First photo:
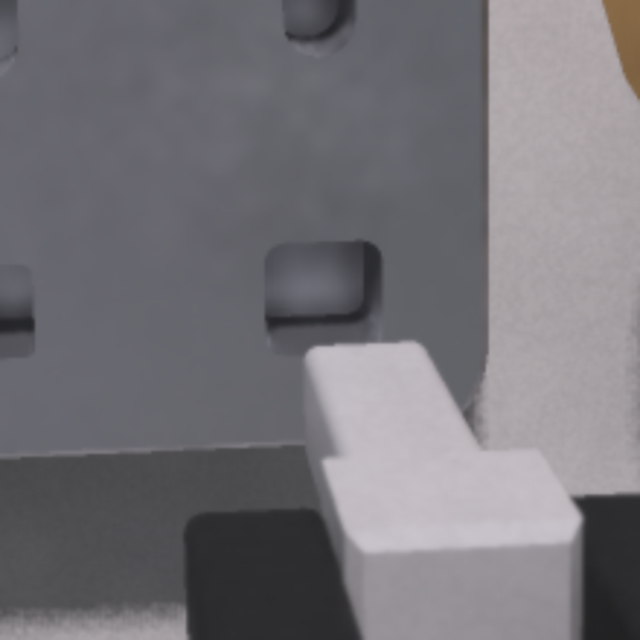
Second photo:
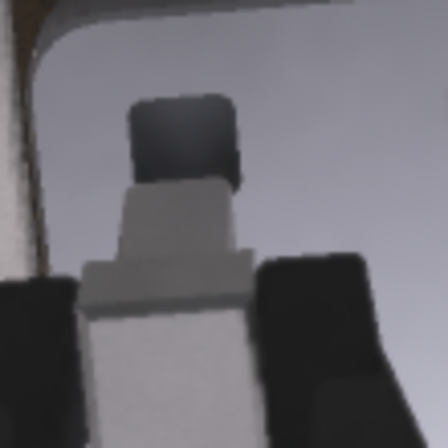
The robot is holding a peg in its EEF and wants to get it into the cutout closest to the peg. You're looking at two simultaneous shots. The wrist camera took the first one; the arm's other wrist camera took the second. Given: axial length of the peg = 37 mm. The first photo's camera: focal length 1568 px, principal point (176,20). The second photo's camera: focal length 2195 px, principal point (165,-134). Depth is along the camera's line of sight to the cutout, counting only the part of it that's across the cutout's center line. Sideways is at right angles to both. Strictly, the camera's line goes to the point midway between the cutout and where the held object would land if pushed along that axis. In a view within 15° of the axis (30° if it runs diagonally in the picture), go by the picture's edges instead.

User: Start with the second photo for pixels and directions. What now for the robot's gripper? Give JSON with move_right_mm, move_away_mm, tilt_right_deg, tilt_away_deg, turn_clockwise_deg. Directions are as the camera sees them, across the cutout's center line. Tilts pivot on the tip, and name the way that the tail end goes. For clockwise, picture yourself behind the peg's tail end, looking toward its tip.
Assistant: {"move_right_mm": 0.0, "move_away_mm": 0.0, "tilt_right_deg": 0, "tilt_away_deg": 0, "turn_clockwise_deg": 0}
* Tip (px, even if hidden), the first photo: (365,401)
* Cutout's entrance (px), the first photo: (323,298)
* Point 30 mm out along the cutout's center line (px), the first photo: (373,422)
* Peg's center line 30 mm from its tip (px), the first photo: (443,586)
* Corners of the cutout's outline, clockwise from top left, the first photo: (263,244), (381,239), (382,352), (266,357)
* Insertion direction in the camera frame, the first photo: [-0.04, -0.15, 0.99]
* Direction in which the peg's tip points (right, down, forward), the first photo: [-0.05, -0.15, 0.99]
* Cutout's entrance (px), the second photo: (184,148)
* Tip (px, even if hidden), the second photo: (181,230)
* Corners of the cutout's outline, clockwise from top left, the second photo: (125,101), (233,92), (243,196), (135,205)
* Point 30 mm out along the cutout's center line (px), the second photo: (181,246)
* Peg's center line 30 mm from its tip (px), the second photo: (175,354)
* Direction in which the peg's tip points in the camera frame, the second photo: [0.02, -0.18, 0.98]
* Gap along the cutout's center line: 25.6 mm
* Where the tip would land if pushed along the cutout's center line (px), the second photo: (184,148)
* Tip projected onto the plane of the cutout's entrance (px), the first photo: (324,299)
